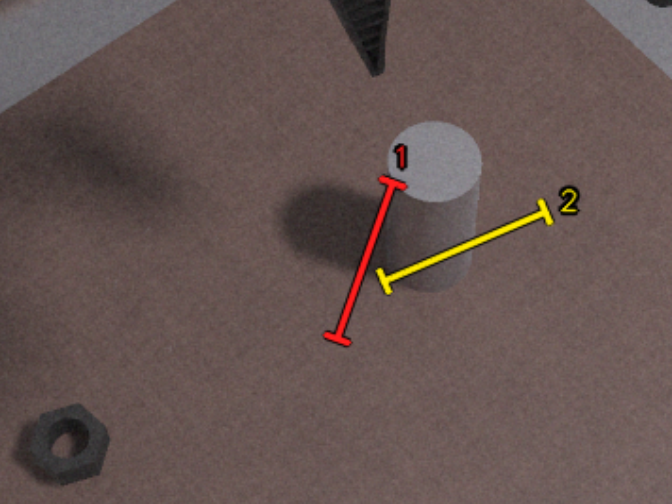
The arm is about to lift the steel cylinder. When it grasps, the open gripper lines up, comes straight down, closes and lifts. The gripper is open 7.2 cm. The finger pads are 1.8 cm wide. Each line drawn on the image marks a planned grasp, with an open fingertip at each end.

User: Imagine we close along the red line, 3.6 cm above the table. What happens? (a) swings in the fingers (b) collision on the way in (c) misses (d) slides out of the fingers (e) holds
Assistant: b
